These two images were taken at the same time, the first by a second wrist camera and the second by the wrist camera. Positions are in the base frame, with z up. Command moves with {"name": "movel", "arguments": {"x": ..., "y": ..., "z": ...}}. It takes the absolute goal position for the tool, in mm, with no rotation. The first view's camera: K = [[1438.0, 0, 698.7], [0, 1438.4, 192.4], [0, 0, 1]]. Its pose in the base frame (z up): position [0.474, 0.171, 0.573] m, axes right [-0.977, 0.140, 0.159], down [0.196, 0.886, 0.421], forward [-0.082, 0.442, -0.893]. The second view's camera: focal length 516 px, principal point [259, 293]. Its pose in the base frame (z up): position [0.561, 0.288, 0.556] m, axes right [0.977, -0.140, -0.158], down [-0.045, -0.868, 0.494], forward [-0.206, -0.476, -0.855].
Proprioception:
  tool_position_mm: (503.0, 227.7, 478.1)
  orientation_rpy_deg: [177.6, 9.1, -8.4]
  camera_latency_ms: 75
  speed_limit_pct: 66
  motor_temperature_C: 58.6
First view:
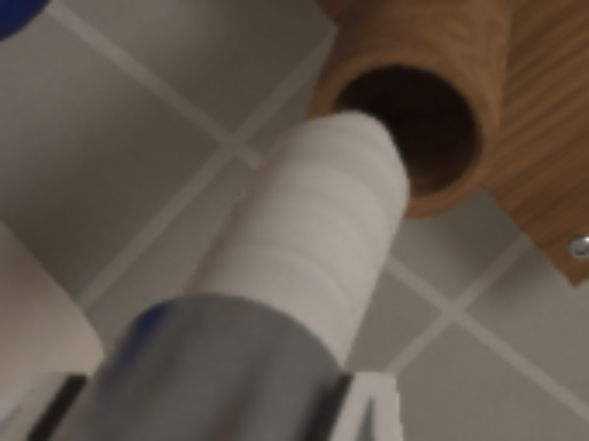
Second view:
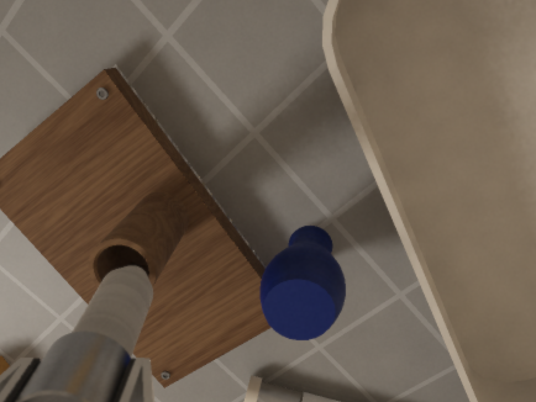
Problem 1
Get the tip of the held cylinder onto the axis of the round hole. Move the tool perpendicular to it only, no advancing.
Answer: {"name": "movel", "arguments": {"x": 498.8, "y": 229.0, "z": 478.4}}
